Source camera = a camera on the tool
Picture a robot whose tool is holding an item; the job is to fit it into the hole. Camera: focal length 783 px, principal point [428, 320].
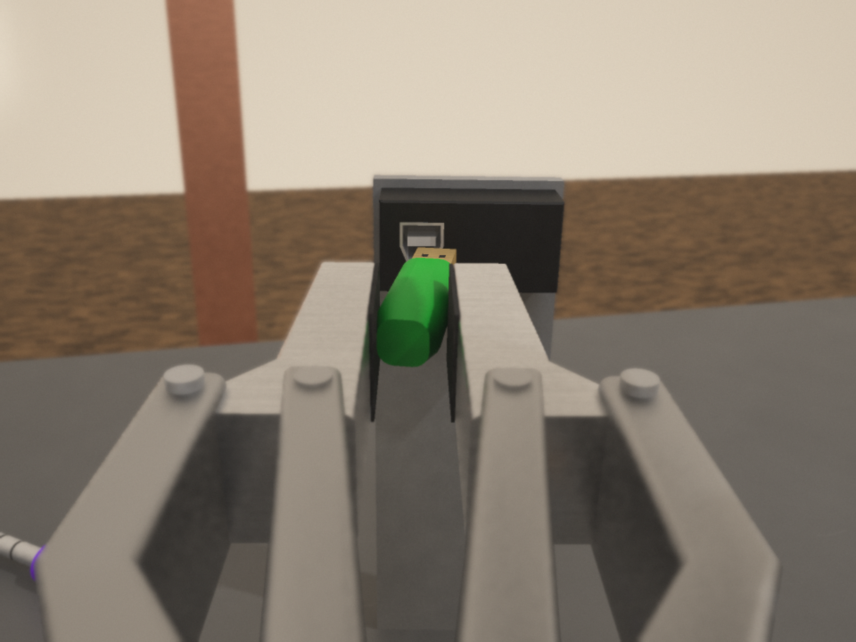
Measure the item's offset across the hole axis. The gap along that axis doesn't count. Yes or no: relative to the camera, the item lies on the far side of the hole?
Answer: Yes
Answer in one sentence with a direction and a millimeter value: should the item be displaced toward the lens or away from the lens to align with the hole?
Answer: It should be displaced 1 mm toward the lens.
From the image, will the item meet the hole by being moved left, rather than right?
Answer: Yes
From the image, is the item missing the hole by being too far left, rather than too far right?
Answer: No
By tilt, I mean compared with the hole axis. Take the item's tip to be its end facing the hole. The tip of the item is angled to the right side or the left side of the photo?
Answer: It is angled to the right side.
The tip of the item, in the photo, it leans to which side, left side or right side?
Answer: right
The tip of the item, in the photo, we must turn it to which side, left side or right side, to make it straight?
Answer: left
